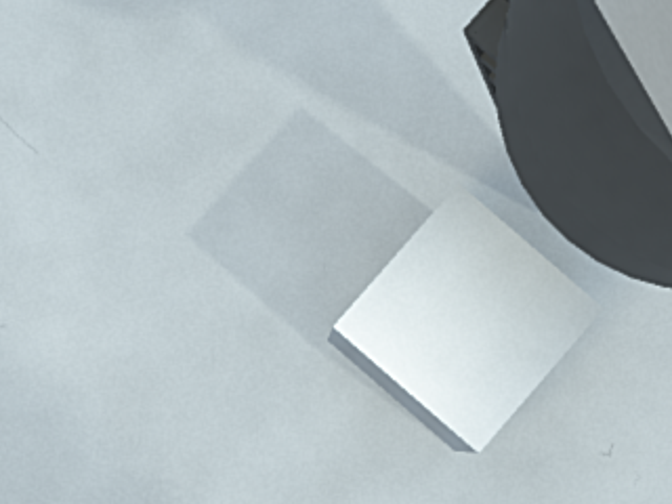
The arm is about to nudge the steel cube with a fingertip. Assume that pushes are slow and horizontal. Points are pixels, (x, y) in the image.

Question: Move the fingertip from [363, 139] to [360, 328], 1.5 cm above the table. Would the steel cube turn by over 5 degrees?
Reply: Yes.

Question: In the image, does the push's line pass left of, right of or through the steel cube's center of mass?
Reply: Left of it

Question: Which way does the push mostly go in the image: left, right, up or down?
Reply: down
